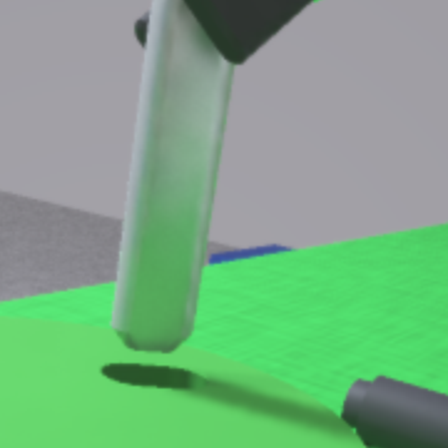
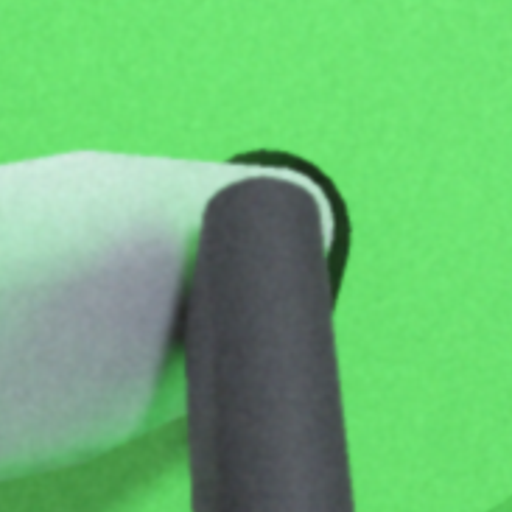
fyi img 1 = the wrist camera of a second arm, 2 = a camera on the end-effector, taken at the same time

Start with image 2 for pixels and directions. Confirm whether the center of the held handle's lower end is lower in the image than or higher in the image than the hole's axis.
higher

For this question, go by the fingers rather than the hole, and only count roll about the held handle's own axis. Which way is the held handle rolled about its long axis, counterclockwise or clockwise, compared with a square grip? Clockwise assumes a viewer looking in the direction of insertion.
clockwise

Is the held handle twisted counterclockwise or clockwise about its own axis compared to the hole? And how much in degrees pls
0.0 degrees

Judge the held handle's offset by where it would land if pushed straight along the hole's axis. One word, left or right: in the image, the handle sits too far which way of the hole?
right

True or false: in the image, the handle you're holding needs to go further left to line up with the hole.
True

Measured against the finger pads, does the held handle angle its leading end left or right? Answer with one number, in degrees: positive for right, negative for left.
+17.7

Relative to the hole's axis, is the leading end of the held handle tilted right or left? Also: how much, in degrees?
left, 0.4 degrees
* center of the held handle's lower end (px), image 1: [149, 348]
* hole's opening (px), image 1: [154, 375]
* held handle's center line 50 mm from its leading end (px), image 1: [185, 92]
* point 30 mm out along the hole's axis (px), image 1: [176, 229]
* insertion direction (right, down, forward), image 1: [-0.13, 0.93, 0.33]
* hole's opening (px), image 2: [256, 275]
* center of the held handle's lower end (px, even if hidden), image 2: [272, 268]
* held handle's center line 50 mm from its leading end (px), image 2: [126, 297]
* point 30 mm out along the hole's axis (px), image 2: [177, 292]
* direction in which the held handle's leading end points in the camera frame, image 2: [0.31, 0.10, 0.95]
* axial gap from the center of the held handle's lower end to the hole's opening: 5.2 mm
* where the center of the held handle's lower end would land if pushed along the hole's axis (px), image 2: [283, 266]
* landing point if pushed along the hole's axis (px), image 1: [145, 372]
